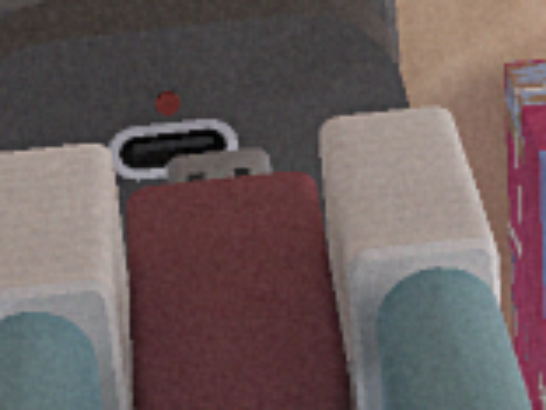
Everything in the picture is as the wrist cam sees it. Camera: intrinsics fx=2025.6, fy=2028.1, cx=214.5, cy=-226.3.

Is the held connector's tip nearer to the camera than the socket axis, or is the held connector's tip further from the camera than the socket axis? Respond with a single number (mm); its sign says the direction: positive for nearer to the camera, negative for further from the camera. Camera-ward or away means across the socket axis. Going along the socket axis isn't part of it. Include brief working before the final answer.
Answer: Tip at [217, 162], socket at [173, 149]
Gap along the axis ≈ 4.4 mm
Pushed straight in, it lands at [215, 136]
Its miss has a component of 9.0 px nearer to the camera
Scale that way ≈ 10.74 px/mm
Offset = 9.0 / 10.74 = 0.8 mm
So: +0.8
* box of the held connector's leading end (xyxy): [166, 146, 268, 179]
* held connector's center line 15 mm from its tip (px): [230, 283]
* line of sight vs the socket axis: 29°
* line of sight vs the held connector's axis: 36°
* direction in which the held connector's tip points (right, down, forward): [-0.06, -0.42, 0.91]
